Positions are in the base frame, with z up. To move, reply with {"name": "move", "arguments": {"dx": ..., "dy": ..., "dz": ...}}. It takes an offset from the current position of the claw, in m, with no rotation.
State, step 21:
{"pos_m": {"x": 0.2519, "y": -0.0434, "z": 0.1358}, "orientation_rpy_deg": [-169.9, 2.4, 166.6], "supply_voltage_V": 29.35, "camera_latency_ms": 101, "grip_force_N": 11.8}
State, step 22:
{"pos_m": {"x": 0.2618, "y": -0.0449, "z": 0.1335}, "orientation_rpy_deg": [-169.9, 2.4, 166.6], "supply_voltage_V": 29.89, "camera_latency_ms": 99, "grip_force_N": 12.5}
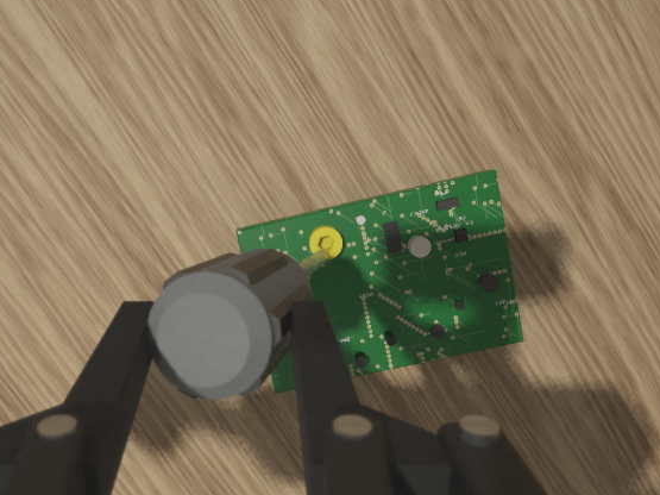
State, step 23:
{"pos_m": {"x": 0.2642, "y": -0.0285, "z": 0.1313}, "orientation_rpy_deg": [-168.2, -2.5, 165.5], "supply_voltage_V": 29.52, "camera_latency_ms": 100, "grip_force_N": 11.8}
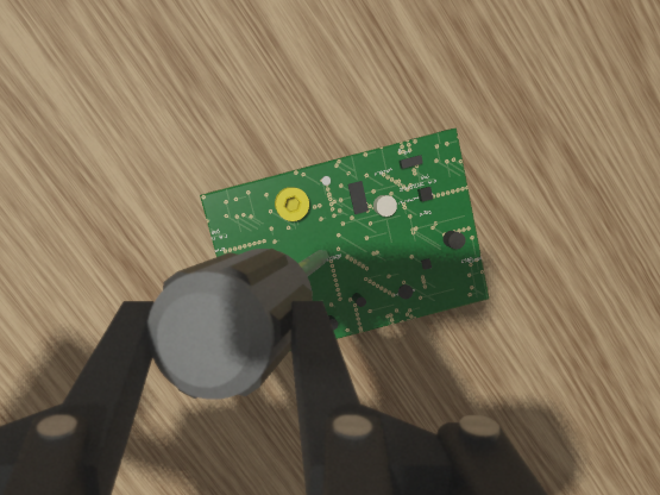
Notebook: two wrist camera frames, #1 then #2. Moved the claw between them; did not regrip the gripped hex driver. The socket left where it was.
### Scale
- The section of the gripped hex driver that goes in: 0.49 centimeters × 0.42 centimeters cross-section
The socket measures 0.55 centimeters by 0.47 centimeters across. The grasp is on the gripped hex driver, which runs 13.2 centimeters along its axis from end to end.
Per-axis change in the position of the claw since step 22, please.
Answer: {"x": 0.0024, "y": 0.0164, "z": -0.0022}

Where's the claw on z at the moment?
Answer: 0.1313 m

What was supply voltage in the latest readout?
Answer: 29.52 V

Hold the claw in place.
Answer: {"name": "move", "arguments": {"dx": 0.0000, "dy": 0.0000, "dz": 0.0000}}
